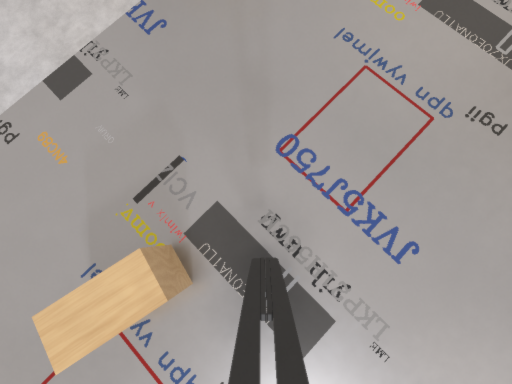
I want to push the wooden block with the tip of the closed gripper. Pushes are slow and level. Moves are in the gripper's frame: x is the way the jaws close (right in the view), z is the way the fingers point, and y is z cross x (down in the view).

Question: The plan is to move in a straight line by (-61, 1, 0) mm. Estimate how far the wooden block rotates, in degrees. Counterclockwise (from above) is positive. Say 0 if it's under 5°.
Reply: 11
